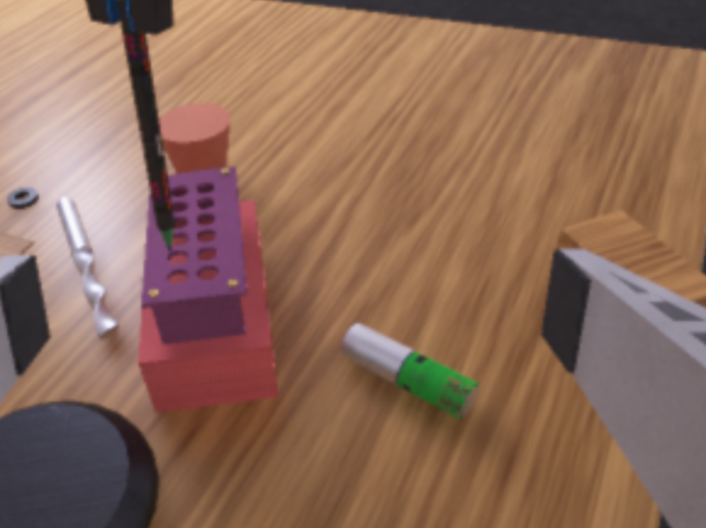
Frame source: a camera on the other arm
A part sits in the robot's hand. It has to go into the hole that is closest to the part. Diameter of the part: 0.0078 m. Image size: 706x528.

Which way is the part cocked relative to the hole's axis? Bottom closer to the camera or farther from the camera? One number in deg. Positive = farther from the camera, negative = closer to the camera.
-2
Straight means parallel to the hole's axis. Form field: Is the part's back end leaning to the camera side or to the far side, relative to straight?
The back end leans 2° to the far side.
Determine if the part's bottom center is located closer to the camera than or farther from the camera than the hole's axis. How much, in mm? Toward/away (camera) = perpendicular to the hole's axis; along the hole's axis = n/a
1.8 mm closer
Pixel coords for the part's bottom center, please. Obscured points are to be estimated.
(170, 251)
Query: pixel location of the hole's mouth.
(177, 276)
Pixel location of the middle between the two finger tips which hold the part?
(131, 23)
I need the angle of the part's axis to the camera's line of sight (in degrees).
54
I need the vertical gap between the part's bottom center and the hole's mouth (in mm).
15.3
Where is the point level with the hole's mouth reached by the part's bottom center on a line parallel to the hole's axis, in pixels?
(177, 279)
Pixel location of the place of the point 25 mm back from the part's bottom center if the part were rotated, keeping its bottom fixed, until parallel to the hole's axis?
(157, 202)
